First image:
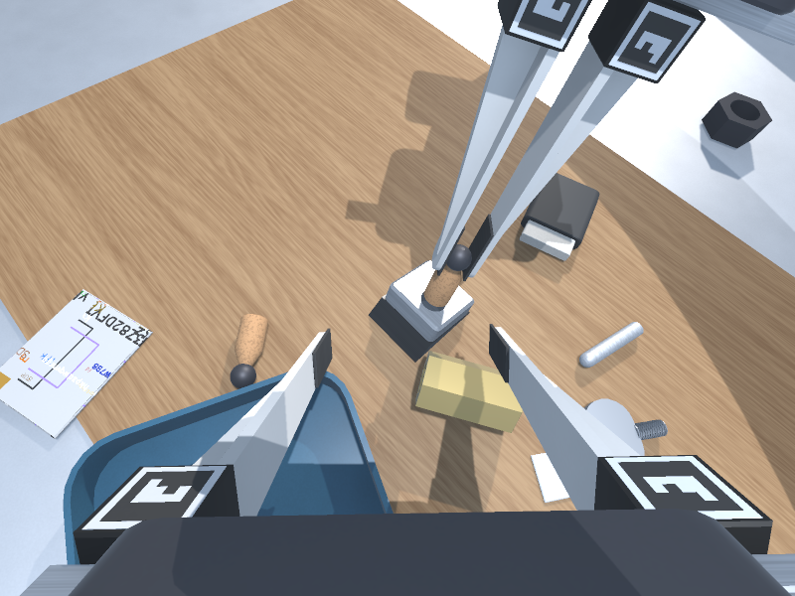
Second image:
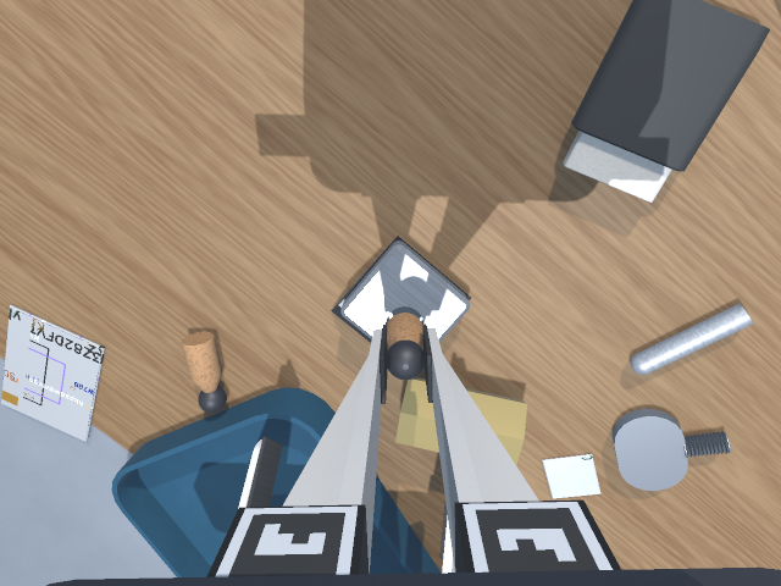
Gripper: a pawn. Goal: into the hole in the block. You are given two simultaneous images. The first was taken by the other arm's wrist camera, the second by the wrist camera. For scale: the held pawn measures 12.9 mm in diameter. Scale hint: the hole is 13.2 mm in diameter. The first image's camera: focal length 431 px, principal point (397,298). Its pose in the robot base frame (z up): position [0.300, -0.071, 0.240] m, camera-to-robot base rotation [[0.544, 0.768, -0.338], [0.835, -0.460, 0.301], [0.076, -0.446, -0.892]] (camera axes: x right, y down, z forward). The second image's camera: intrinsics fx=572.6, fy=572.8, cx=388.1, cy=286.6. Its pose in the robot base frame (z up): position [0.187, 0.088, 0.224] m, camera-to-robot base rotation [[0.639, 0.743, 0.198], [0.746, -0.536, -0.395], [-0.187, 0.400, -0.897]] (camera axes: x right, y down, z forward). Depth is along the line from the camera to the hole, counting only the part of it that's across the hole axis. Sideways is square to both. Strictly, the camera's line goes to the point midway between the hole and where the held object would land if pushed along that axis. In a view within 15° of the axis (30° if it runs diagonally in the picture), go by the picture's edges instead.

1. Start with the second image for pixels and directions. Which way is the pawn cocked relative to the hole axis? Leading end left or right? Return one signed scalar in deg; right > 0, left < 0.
0
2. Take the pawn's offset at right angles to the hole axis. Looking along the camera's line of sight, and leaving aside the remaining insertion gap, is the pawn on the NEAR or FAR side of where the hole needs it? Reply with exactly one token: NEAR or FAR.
FAR
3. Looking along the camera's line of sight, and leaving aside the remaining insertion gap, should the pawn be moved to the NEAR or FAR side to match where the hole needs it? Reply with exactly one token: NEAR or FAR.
NEAR
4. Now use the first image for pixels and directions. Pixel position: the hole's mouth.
(433,300)
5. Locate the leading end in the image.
(436,296)
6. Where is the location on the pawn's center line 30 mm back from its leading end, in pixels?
(459,255)
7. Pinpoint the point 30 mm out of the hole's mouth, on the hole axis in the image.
(455,260)
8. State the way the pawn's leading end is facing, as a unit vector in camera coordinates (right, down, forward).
[-0.26, 0.58, 0.77]
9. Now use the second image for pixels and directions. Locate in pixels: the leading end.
(404,330)
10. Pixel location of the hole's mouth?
(404,325)
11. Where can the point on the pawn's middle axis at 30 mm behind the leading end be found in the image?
(405,361)
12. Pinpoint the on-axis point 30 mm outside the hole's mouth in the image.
(405,353)
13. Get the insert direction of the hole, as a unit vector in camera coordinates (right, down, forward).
[0.02, -0.21, 0.98]
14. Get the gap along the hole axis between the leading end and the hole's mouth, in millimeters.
4.2 mm
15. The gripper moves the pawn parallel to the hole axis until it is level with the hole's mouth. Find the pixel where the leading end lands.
(404,327)
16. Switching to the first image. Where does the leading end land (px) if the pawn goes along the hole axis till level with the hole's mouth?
(433,301)
